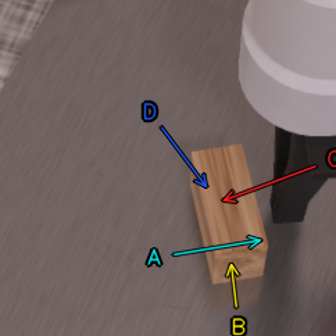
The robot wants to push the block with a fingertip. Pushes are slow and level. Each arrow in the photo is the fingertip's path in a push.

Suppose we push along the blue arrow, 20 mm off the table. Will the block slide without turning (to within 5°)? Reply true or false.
true
